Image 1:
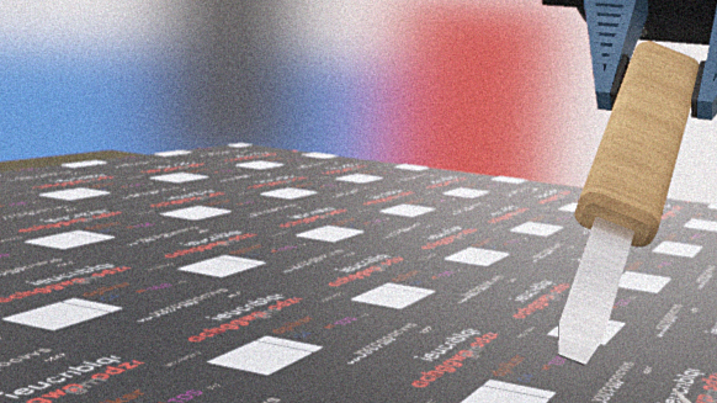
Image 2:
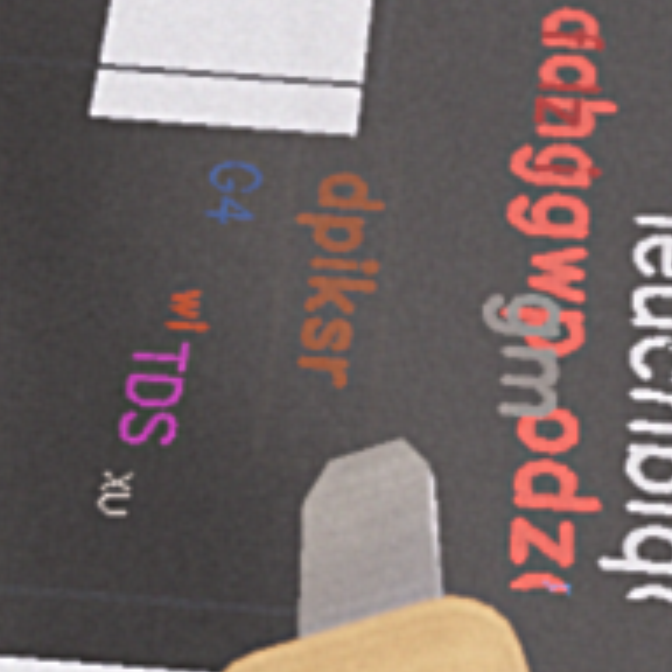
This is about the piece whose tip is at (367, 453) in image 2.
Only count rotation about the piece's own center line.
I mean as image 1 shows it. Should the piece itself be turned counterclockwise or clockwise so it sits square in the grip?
counterclockwise

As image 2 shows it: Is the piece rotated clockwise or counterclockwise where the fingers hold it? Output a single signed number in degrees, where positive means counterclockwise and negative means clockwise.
20

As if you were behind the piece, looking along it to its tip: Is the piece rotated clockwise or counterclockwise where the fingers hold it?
counterclockwise

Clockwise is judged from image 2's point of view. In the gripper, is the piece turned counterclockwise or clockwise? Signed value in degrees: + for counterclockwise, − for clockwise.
20

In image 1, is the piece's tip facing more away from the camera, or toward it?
toward
